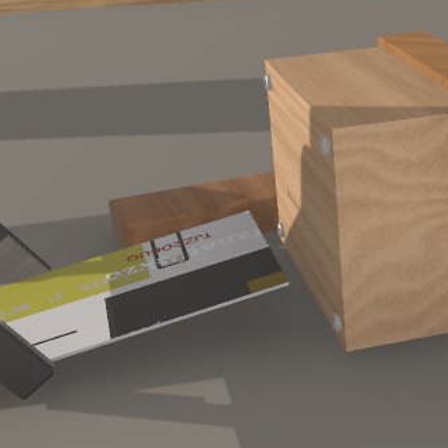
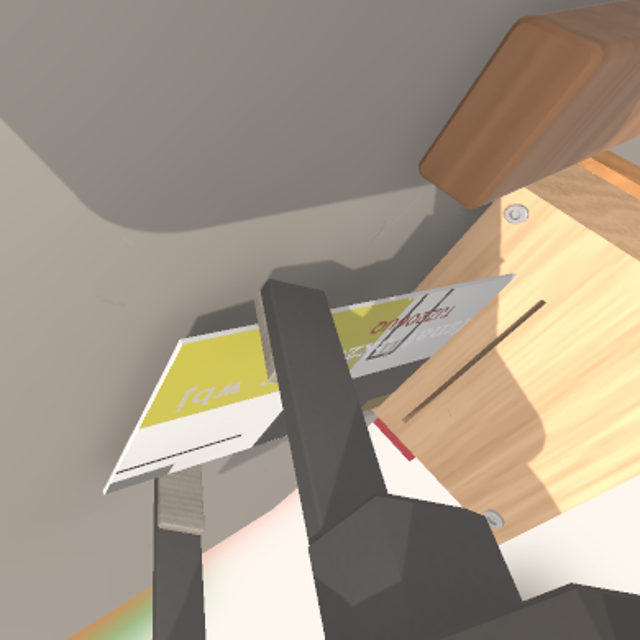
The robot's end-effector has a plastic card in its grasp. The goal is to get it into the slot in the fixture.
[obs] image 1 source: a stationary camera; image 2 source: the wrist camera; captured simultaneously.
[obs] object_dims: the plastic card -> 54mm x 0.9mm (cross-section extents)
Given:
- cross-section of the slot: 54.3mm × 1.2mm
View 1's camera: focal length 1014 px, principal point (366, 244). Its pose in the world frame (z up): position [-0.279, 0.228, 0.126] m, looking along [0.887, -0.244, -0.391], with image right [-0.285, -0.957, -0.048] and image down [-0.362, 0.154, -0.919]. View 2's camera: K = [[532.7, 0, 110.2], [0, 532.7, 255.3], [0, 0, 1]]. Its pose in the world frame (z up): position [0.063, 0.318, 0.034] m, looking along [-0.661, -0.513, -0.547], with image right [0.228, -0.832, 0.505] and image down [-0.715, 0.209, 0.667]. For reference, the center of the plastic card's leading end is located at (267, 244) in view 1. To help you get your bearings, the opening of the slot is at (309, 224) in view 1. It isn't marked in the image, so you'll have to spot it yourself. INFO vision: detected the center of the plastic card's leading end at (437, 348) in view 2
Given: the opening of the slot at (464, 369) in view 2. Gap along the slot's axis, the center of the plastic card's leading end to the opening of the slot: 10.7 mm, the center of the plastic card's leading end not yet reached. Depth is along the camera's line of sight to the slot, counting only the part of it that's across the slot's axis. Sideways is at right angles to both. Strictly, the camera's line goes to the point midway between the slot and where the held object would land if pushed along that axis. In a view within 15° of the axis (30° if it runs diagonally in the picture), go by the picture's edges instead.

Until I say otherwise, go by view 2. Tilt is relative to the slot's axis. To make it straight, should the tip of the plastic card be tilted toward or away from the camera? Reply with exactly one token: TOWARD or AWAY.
AWAY

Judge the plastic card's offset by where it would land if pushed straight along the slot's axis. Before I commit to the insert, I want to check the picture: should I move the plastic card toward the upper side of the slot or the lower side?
Move it toward the lower side in the picture.

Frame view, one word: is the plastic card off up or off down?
up

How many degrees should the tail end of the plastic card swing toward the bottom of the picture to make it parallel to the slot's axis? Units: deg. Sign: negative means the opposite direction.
9.0

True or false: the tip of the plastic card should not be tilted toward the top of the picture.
False
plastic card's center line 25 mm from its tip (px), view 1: (179, 272)
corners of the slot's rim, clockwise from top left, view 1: (288, 191), (333, 258), (334, 263), (288, 195)
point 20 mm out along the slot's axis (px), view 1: (236, 235)
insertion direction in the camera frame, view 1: [0.96, -0.15, 0.24]
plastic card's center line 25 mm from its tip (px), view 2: (367, 367)
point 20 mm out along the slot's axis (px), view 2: (424, 395)
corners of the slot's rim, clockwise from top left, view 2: (404, 418), (537, 302), (542, 305), (407, 421)
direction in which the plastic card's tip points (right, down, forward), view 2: [0.90, -0.10, 0.42]
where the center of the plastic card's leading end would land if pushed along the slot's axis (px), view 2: (458, 336)
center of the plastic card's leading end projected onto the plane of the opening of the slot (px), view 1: (305, 238)
